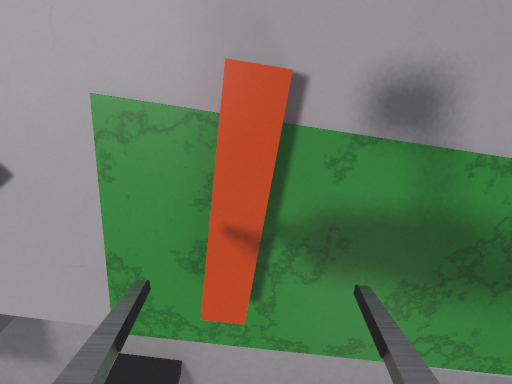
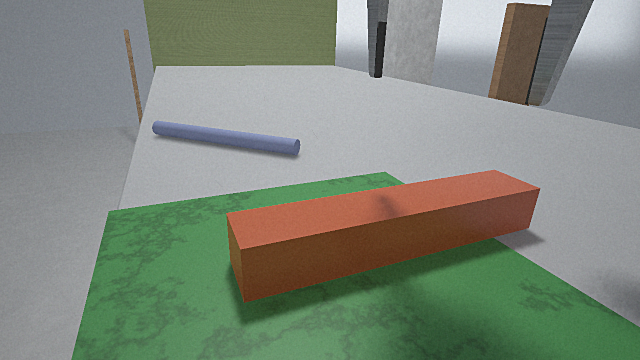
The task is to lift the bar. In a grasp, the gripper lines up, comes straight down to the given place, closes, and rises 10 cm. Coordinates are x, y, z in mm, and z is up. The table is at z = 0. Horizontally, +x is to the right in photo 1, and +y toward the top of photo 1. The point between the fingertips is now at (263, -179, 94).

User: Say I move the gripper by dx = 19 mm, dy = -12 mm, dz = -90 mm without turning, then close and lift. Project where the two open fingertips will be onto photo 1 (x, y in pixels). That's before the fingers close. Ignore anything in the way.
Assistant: (219, 211) and (338, 214)

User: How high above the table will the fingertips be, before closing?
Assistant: 4 mm

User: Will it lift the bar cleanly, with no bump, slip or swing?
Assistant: No

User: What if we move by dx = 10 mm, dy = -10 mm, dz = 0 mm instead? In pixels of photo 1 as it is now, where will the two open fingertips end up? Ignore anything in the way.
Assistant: (176, 301) and (373, 305)

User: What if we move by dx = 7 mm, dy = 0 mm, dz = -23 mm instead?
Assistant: (179, 252) and (352, 256)

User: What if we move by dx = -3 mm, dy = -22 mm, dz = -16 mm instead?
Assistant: (161, 294) and (332, 298)

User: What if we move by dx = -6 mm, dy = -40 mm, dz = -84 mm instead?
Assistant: (189, 245) and (305, 248)

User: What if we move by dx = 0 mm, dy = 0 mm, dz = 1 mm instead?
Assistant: (149, 286) and (355, 291)

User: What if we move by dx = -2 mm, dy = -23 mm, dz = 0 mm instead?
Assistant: (152, 321) and (341, 325)
